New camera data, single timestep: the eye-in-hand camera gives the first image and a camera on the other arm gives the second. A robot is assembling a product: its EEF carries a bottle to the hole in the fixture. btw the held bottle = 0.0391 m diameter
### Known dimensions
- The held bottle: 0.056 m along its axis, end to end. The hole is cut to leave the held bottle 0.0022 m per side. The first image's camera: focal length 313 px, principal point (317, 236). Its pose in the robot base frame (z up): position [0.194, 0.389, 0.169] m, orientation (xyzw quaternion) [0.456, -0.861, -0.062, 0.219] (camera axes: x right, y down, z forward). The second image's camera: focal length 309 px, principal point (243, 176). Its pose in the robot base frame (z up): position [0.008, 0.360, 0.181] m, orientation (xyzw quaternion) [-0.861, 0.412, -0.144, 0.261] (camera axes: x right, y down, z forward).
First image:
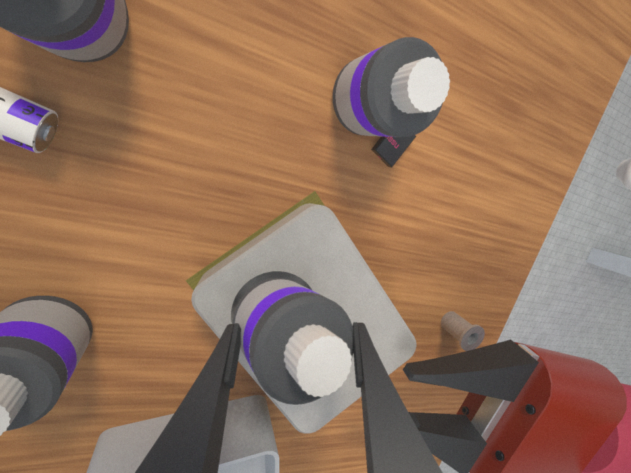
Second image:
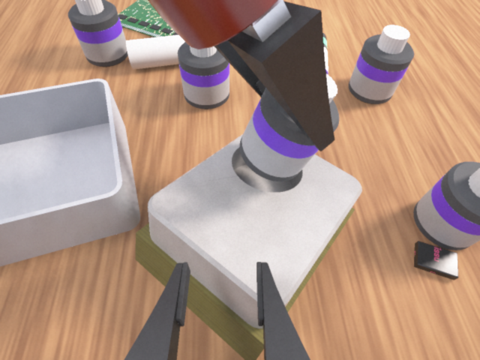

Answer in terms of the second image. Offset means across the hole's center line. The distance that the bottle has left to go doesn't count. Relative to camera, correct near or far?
Near

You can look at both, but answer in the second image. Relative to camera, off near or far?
Far

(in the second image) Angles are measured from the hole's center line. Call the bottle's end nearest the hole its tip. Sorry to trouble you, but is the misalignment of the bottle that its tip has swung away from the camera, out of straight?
Yes
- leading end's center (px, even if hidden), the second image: (270, 154)
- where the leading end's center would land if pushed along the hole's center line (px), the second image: (267, 163)
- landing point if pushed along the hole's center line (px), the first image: (272, 312)
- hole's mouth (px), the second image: (267, 165)
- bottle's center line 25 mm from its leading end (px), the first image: (291, 334)
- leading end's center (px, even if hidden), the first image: (273, 317)
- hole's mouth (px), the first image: (275, 313)
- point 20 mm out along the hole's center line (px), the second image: (275, 139)
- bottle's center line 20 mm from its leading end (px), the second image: (284, 132)
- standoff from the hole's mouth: 7.0 mm

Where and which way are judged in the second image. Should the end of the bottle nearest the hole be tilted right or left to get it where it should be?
right

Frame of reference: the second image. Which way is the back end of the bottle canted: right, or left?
It's canted right.
